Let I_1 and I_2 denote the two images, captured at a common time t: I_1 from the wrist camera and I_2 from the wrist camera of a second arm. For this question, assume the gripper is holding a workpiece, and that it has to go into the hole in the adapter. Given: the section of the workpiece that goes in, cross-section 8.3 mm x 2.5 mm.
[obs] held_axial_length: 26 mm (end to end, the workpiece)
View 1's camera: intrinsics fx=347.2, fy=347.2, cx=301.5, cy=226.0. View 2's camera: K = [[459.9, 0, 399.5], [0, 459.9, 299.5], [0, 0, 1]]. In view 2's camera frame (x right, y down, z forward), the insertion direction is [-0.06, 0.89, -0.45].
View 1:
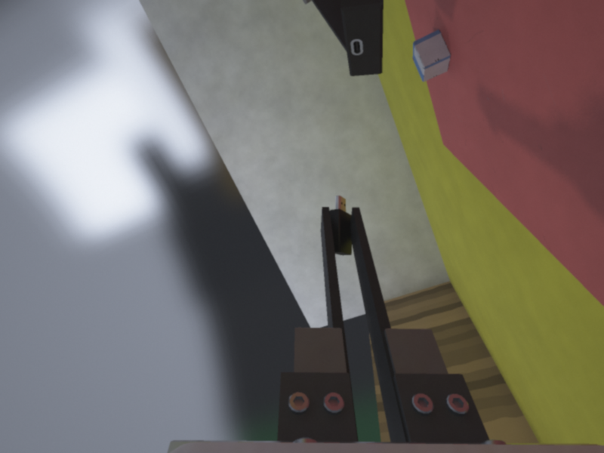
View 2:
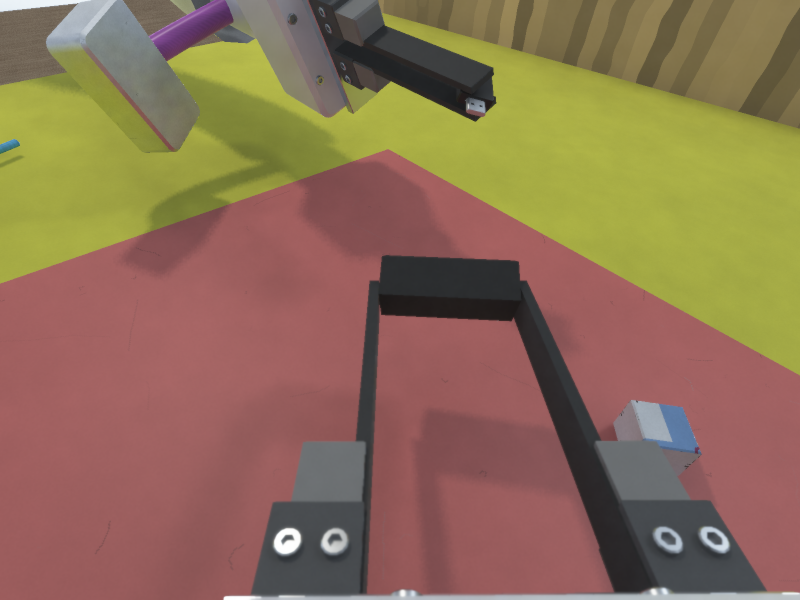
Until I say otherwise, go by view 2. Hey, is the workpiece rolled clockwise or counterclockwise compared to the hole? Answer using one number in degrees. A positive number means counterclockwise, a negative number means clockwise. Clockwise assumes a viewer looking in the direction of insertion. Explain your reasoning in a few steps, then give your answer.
Across its tip, its midline runs from (466, 110) to (485, 115)
Matched to the hole, that would run from (465, 113) to (486, 113)
So it's rolled about 16° counterclockwise
So: 16
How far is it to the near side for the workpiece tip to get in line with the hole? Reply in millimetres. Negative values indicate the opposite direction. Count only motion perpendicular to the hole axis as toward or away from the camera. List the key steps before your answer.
View 2: tip at (475, 113), hole at (447, 263)
View 1: tip at (340, 197), hole at (356, 47)
Let g be the gap along the axis, d the offset away from view 2's camera, and s the offset to the right in view 2
s ≈ 10.2 mm
In view 2 it looks 60.8 mm out along the axis: 0.85 g - 0.52 d + 0.02 s = 60.8
In view 1 it looks -5.4 mm across the axis (right is positive): 1.0 d - 0.01 s = -5.4
Solving: g = 68.0 mm, d = -5.3 mm
So: -5.3
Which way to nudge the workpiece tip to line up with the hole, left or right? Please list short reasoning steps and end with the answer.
Tip at (475, 113), hole at (447, 263)
Gap along the axis ≈ 67.7 mm
Pushed straight in, it lands at (477, 255)
Its miss has a component of 29.6 px right
Scale that way ≈ 2.92 px/mm
Offset = 29.6 / 2.92 = 10.1 mm
So: left
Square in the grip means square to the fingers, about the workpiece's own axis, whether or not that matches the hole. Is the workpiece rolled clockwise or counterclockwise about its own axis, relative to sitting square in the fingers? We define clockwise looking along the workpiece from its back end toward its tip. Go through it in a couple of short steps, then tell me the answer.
Across its tip, its midline runs from (466, 110) to (485, 115)
Square in the fingers, that would run from (465, 114) to (486, 111)
So it's rolled about 29° counterclockwise
So: counterclockwise
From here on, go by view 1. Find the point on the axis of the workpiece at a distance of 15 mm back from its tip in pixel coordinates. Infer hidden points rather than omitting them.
(341, 229)
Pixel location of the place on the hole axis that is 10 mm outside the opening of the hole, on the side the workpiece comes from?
(356, 67)
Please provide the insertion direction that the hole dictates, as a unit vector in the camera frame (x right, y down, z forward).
[0.05, -0.99, 0.15]
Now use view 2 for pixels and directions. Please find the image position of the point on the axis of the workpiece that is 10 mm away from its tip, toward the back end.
(475, 96)
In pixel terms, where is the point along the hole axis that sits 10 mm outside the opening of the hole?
(448, 239)
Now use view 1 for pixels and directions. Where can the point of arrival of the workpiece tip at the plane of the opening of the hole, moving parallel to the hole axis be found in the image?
(345, 61)
